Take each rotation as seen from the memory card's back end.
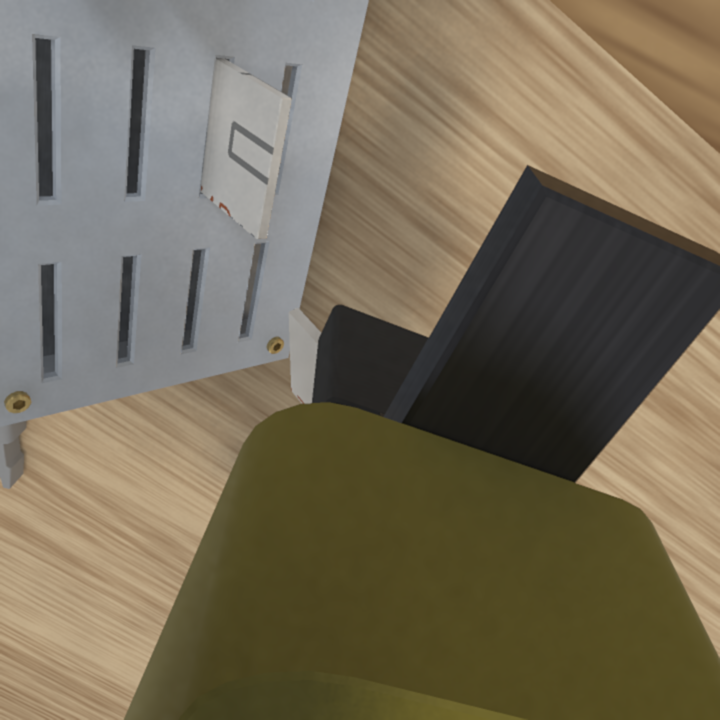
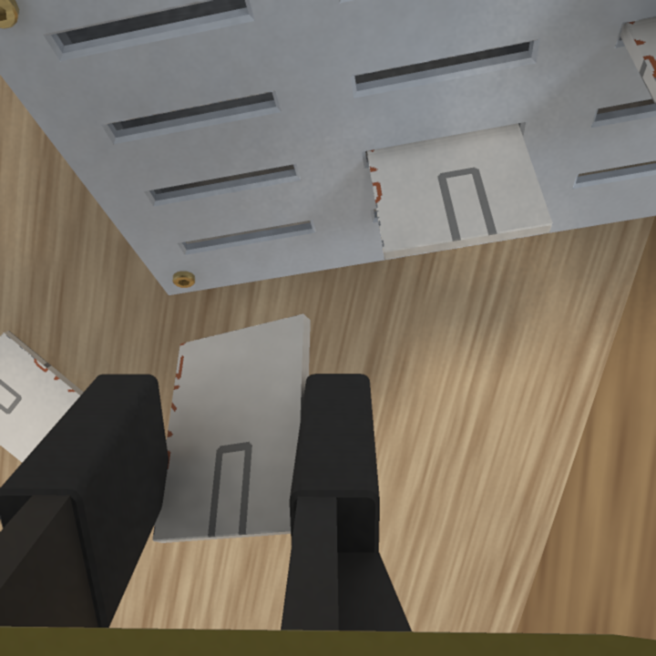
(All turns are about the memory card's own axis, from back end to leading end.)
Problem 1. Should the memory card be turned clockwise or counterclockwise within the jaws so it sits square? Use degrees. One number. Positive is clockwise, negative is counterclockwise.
25
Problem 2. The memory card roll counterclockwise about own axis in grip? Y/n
yes
